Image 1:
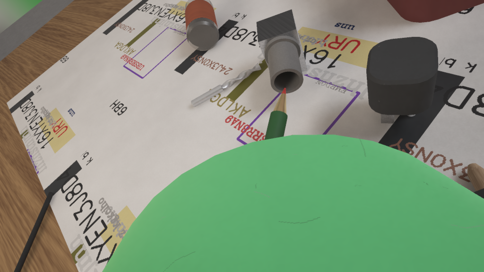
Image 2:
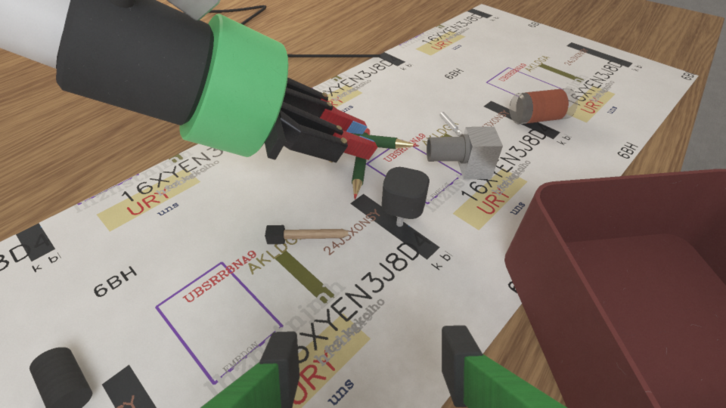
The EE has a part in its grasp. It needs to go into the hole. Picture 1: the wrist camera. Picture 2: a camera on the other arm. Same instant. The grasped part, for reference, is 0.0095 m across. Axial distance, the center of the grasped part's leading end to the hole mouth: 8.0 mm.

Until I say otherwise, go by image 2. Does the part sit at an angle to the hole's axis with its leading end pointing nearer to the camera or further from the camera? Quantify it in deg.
18 degrees nearer
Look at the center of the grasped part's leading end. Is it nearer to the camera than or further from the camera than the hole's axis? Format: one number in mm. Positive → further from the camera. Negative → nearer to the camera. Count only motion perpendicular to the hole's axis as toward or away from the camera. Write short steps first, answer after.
Image 2: leading end at (419, 145), hole at (428, 149)
Image 1: leading end at (285, 88), hole at (286, 81)
Let g be the gap along the axis, d the offset away from image 2's camera, and s the offset downward in image 2
s ≈ -3.0 mm
In image 2 it looks 7.7 mm out along the axis: 0.98 g + 0.2 d = 7.7
In image 1 it looks -1.7 mm across the axis (right is positive): -0.68 d + 0.73 s = -1.7
Solving: g = 8.0 mm, d = -0.7 mm
So: -0.7
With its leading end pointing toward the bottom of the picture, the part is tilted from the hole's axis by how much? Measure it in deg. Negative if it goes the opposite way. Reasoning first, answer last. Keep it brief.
Leading end at (419, 145)
30 mm back along its center line: (382, 142)
If it were straight, that would be at (381, 146)
The difference has a component of 4.4 px toward the top of the picture
At about 1.25 px/mm, that's 4.4 / 1.25 = 3.5 mm
Its back end leans asin(3.5 / 30) = 7° that way, so its leading end points toward the bottom of the picture
So: 7
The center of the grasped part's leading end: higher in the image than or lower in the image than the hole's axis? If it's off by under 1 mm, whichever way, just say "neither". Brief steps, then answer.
Leading end at (419, 145), hole at (428, 149)
Gap along the axis ≈ 8.0 mm
Pushed straight in, it lands at (429, 145)
Its miss has a component of 3.8 px toward the top of the picture
Scale that way ≈ 1.26 px/mm
Offset = 3.8 / 1.26 = 3.0 mm
So: Higher
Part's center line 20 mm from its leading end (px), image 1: (278, 117)
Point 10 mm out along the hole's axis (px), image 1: (288, 93)
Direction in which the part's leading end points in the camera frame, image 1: [0.24, -0.87, 0.42]
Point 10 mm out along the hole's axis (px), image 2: (416, 149)
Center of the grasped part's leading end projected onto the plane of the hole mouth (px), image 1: (283, 78)
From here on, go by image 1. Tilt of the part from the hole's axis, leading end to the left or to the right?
Right
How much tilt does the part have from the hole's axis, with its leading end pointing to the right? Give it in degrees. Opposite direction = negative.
17
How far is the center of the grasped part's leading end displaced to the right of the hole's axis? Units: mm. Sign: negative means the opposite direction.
-1.7
